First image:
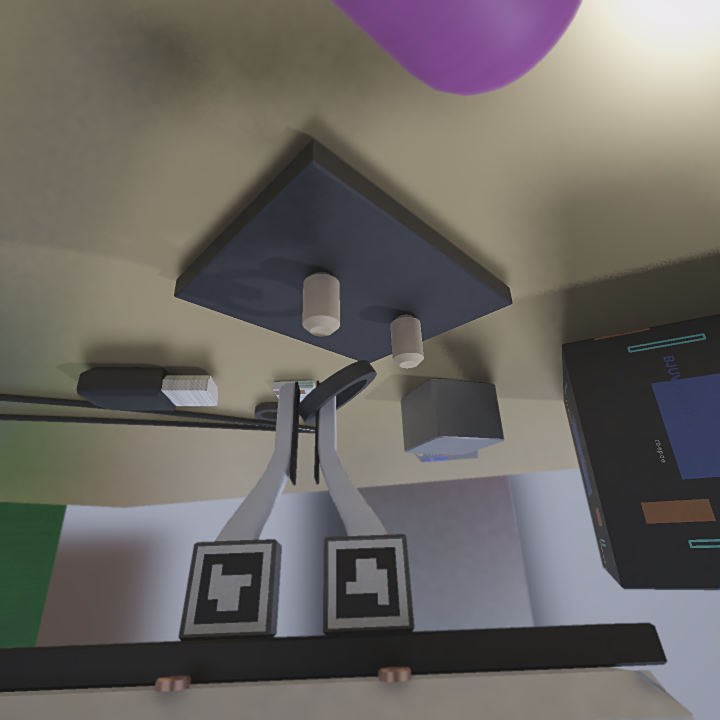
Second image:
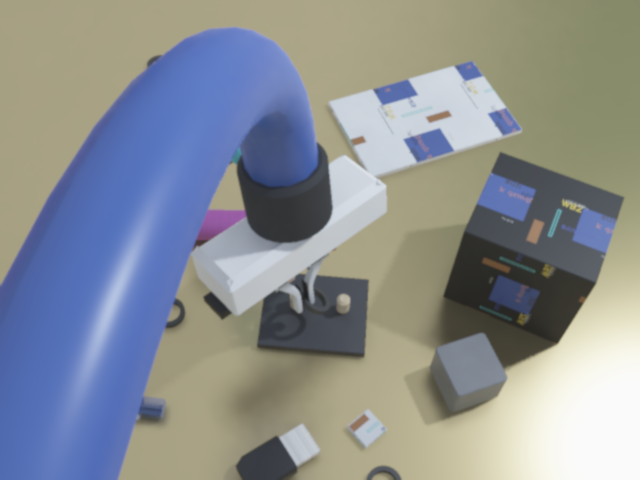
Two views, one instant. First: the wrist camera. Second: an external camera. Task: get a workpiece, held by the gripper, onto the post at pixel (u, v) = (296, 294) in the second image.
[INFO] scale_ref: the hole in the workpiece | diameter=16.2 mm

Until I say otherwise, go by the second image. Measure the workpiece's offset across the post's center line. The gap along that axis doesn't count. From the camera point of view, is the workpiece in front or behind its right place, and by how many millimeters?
In front, 10.2 mm
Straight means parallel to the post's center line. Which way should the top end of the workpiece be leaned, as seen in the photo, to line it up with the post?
Left
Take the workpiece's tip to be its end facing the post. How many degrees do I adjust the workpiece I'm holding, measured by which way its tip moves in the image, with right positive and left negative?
29°
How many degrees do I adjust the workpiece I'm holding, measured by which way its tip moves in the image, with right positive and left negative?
29°
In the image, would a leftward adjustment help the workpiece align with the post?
Yes
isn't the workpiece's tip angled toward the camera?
yes
